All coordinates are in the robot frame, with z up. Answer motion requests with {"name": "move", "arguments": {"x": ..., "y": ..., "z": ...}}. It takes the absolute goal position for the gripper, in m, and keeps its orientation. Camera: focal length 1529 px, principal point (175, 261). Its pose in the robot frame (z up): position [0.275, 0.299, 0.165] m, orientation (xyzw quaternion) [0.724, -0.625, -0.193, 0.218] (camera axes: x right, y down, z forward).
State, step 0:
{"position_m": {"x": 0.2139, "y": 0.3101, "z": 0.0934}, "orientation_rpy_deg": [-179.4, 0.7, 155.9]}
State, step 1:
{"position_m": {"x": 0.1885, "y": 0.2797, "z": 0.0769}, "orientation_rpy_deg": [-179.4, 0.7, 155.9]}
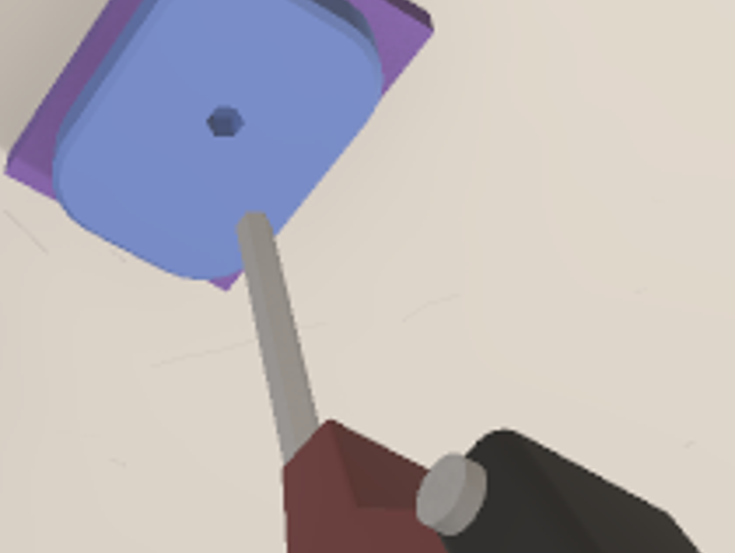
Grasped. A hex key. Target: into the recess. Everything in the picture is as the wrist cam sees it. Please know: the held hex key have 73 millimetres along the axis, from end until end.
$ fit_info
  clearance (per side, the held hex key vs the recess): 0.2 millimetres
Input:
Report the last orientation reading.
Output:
[-179.4, 0.7, 155.9]

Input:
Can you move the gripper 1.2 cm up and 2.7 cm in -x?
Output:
{"name": "move", "arguments": {"x": 0.1615, "y": 0.2797, "z": 0.0889}}

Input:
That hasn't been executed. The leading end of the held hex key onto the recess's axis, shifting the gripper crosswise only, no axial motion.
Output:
{"name": "move", "arguments": {"x": 0.1902, "y": 0.2826, "z": 0.0769}}

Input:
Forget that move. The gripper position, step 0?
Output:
{"x": 0.2139, "y": 0.3101, "z": 0.0934}
